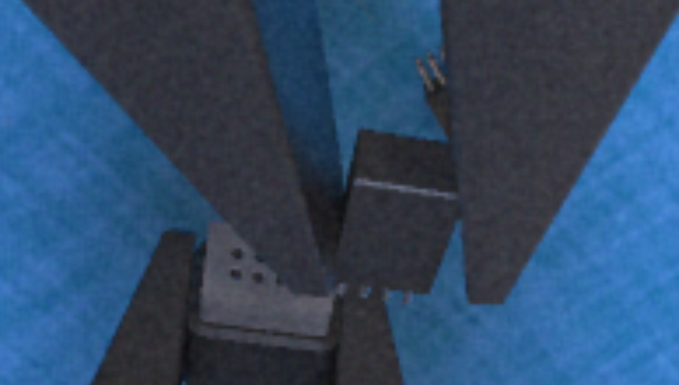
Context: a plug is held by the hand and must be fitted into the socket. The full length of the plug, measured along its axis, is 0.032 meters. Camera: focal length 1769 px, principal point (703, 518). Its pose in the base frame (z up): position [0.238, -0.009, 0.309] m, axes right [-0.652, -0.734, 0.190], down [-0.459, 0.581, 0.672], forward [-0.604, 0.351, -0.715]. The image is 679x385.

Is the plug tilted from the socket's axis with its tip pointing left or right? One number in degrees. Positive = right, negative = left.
0
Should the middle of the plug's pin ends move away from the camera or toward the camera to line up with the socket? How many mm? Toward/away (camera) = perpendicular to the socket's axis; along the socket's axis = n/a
0 mm
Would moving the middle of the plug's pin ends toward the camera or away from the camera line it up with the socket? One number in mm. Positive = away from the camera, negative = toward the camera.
0
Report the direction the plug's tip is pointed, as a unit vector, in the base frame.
[-0.49, 0.69, -0.53]
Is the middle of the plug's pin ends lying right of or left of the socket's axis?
right
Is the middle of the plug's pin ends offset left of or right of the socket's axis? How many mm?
12 mm right
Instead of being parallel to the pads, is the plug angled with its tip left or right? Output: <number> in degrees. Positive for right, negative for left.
-12
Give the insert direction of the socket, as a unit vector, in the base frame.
[-0.49, 0.69, -0.53]
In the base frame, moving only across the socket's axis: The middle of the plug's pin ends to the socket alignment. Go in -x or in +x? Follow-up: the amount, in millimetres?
10 mm +x
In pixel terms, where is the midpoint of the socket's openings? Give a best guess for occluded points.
(271, 267)
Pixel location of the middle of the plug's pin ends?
(375, 285)
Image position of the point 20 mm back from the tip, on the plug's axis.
(397, 213)
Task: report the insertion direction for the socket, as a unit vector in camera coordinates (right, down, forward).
[-0.29, 0.27, 0.92]
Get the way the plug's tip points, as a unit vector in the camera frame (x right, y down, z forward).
[-0.29, 0.27, 0.92]
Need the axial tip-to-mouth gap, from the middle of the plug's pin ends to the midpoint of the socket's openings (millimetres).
2
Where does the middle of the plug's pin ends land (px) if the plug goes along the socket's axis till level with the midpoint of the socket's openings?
(372, 293)
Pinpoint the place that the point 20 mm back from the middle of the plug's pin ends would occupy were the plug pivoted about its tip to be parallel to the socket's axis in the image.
(396, 212)
